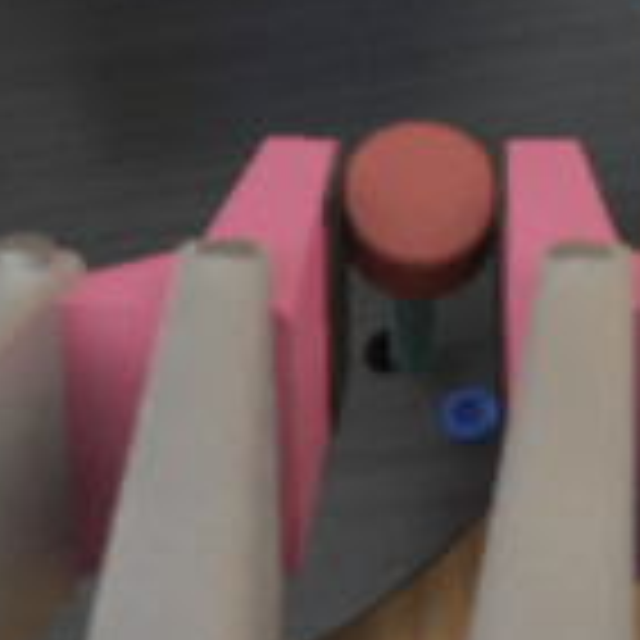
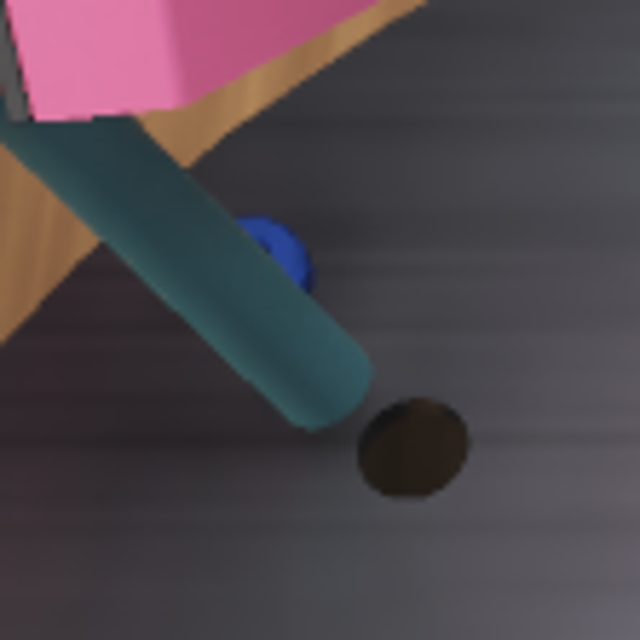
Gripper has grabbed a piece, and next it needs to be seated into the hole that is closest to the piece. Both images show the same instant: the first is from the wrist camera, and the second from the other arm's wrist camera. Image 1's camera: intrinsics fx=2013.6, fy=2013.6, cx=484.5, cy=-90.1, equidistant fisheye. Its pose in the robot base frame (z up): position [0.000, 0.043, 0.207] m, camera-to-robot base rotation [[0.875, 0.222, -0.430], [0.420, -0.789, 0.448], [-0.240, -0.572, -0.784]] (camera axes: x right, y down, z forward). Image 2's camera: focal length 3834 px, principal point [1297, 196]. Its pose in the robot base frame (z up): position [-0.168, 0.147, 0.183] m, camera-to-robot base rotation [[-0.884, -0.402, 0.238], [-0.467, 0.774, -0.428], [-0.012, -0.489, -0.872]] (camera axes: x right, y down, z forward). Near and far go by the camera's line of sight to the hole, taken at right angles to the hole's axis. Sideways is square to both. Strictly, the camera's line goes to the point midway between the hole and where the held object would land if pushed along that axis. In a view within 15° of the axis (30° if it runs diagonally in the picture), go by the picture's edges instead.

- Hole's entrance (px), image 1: [387, 351]
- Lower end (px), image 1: [413, 353]
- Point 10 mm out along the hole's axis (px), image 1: [360, 314]
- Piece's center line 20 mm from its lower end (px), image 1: [416, 282]
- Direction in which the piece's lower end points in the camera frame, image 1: [-0.04, 0.54, 0.84]
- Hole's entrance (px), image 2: [413, 448]
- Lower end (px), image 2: [328, 387]
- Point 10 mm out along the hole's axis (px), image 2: [367, 355]
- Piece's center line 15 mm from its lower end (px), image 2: [164, 224]
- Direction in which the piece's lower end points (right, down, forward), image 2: [0.29, 0.53, 0.80]
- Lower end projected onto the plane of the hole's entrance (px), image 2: [341, 413]
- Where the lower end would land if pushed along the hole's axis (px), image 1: [420, 363]
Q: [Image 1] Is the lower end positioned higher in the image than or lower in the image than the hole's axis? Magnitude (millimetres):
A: 2 mm lower
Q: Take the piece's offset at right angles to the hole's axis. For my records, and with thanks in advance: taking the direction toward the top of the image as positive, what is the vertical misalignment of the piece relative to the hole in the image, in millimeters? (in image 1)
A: -2 mm
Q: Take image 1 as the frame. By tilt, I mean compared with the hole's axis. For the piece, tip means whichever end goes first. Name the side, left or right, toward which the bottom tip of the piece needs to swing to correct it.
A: right
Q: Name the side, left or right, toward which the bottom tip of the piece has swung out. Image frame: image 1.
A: left
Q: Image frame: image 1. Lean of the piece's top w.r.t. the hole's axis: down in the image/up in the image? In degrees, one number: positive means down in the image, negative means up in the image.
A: 3
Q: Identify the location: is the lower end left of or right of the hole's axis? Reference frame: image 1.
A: Right
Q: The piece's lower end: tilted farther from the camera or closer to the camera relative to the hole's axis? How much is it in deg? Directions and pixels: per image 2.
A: 12 deg closer
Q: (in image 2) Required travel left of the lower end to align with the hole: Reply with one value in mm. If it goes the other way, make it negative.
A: -2
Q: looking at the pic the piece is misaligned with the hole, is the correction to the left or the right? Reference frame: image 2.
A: to the right
